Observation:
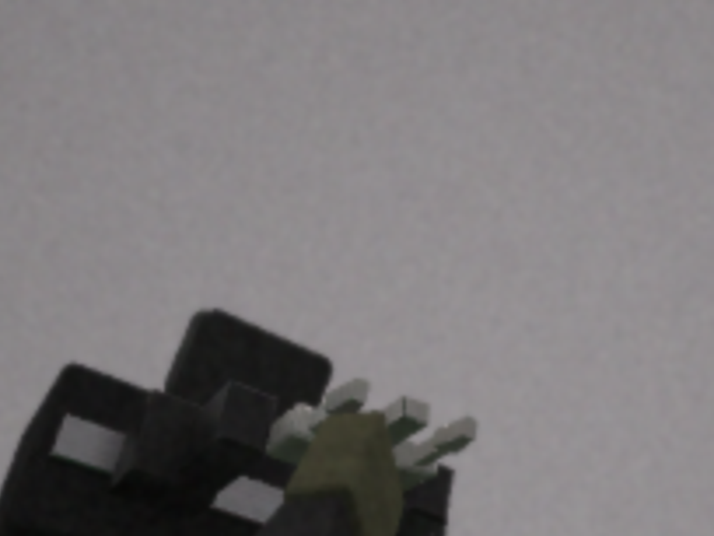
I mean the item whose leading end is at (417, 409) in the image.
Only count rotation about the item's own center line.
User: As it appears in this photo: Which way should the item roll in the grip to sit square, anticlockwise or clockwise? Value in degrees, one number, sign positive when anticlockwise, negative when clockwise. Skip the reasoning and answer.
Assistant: -4.5
